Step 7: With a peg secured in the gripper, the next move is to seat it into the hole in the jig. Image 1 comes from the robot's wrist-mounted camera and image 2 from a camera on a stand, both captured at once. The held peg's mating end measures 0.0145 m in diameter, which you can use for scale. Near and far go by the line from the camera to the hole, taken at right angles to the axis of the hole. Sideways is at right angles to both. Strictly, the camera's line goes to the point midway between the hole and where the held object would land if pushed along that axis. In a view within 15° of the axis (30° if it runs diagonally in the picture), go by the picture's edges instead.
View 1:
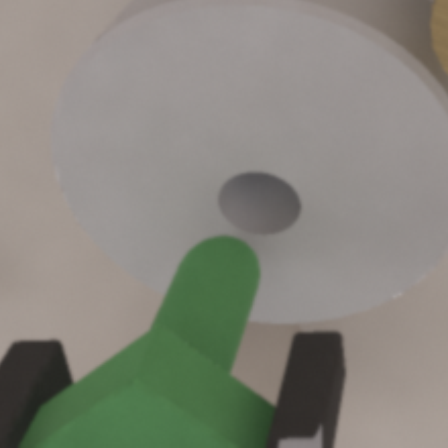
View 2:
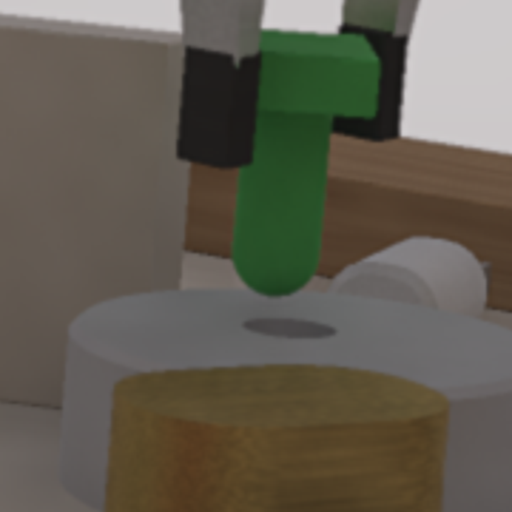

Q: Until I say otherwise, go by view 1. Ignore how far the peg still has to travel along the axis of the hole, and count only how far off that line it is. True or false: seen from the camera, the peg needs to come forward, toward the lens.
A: True
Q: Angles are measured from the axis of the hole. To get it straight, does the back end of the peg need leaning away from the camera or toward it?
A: Away from the camera
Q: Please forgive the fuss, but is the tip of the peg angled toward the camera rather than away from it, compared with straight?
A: No
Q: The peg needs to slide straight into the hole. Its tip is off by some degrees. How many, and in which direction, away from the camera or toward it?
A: 2 degrees, away from the camera.
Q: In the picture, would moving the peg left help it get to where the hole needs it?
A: No
